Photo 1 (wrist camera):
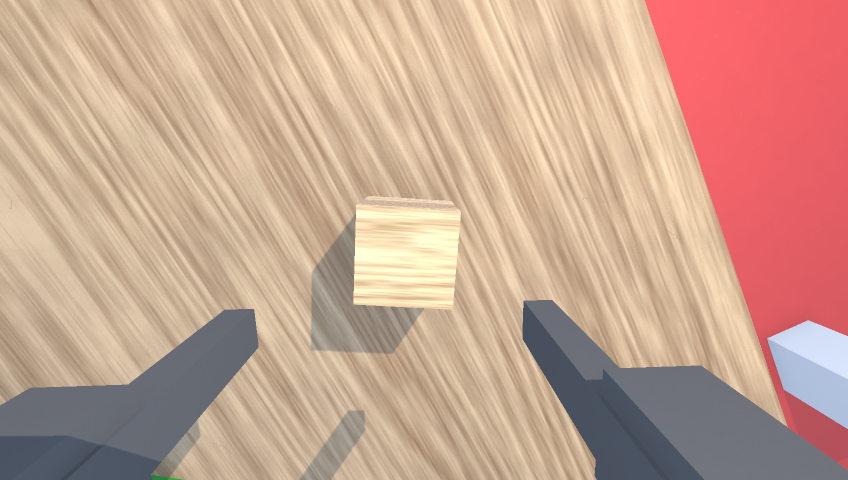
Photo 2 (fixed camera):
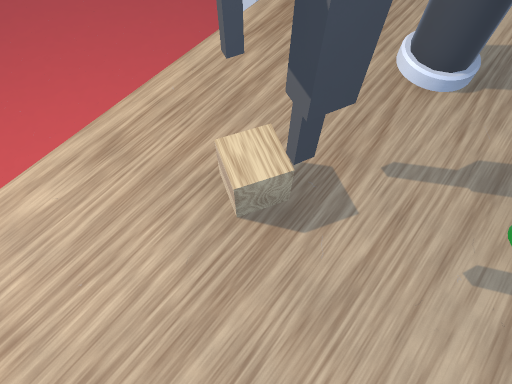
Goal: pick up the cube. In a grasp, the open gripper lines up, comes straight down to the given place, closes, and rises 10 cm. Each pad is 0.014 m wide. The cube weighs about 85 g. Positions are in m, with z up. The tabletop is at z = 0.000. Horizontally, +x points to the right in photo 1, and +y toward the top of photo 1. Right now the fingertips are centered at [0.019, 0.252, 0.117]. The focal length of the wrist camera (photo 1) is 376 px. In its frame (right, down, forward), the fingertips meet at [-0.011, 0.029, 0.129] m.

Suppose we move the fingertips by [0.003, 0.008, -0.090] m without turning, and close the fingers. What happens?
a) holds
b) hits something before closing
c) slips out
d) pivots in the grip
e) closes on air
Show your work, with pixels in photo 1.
Open fingertips: [325, 247] and [484, 243]
Their height above the table: 0.028 m
Way in: clear.
The fingers overlap it by 0.024 m from their tips.
Width at the pads: 0.052 m
Once gripped, the pads press on it about 5° from head-on.
Weight: about 85 g
Center of mass: [407, 247], 0.002 m horizontally from the middle of where it's gripped
The pads can hold that.
Answer: a

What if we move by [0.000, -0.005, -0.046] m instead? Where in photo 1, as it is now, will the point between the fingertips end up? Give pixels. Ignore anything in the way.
[397, 291]

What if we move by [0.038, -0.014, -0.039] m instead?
[481, 316]

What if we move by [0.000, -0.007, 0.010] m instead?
[388, 356]

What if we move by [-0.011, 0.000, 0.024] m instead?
[344, 360]
